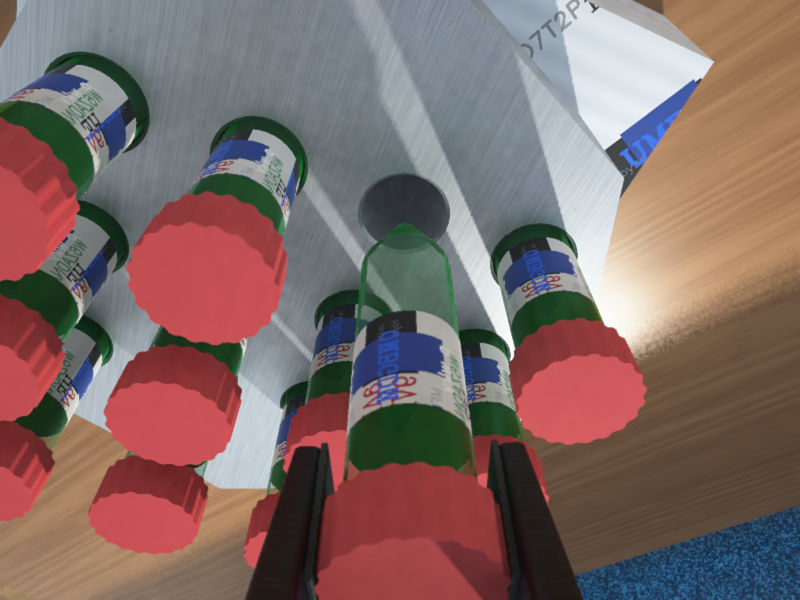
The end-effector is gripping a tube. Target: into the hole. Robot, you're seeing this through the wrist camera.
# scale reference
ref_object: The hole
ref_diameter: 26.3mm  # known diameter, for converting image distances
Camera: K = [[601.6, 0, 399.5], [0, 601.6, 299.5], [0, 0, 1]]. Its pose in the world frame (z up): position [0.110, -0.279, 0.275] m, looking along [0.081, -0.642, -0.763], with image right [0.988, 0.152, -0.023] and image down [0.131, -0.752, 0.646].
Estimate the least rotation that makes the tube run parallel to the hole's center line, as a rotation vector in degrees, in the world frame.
[0, 0, 0]
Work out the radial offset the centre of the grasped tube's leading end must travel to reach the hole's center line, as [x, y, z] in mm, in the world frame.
[-0.9, 3.9, -0.3]
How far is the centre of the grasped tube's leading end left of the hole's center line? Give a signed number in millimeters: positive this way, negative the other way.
-0.2
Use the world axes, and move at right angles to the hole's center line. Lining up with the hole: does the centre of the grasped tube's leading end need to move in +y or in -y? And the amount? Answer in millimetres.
+y, 3.9 mm
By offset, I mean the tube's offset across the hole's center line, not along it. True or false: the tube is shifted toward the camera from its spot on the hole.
False
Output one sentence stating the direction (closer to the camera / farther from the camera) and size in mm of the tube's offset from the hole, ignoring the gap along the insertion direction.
The tube is 4.0 mm farther from the camera.
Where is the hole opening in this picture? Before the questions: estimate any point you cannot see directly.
[404, 215]
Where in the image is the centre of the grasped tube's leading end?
[405, 231]
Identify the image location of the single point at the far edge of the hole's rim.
[404, 251]
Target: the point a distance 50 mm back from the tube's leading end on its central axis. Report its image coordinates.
[407, 336]
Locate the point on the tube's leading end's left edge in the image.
[394, 232]
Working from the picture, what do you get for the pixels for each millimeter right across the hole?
3.2
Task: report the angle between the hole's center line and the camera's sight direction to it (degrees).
29°
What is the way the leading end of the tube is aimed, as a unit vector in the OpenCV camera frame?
[0.00, -0.60, 0.80]
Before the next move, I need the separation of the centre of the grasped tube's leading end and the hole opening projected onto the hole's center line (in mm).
3.2 mm
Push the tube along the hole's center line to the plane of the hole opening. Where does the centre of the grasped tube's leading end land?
[404, 226]
